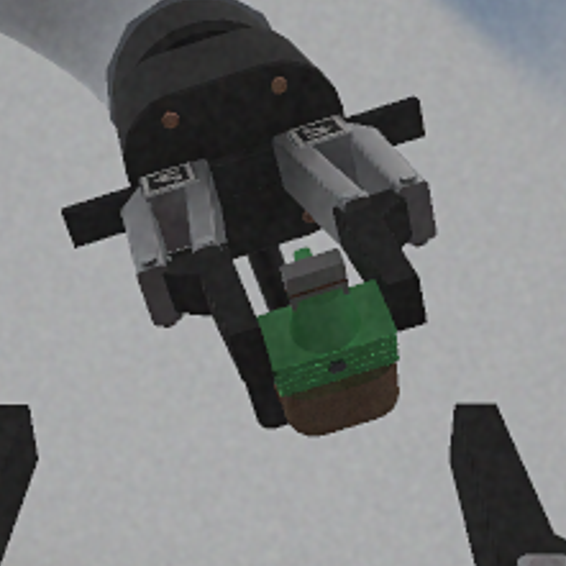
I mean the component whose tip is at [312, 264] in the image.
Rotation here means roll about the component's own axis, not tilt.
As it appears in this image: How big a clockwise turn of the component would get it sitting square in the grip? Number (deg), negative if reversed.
-2
